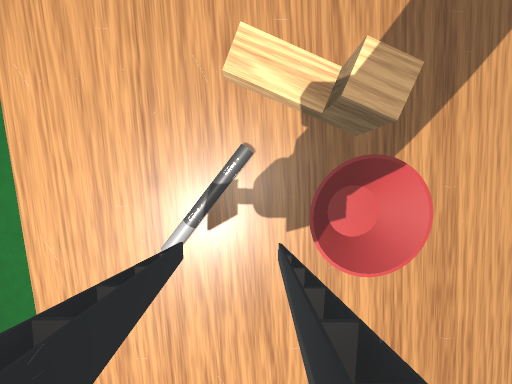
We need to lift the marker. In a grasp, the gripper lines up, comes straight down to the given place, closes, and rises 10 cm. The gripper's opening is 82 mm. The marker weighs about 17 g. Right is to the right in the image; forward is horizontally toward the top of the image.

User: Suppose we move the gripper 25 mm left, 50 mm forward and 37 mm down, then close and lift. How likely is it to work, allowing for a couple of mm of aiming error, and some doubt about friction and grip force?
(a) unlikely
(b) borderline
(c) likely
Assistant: a

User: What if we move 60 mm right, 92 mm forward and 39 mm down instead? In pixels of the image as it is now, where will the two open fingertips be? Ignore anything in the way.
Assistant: (252, 148) and (330, 150)

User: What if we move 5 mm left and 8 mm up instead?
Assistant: (172, 254) and (272, 255)

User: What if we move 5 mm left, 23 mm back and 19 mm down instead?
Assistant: (185, 265) and (269, 266)

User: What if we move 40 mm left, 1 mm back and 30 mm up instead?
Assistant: (108, 269) and (226, 270)

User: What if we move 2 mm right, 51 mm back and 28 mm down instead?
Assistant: (196, 287) and (275, 287)

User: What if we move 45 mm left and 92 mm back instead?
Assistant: (136, 350) and (227, 350)

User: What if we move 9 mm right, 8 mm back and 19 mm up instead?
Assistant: (186, 270) and (293, 271)
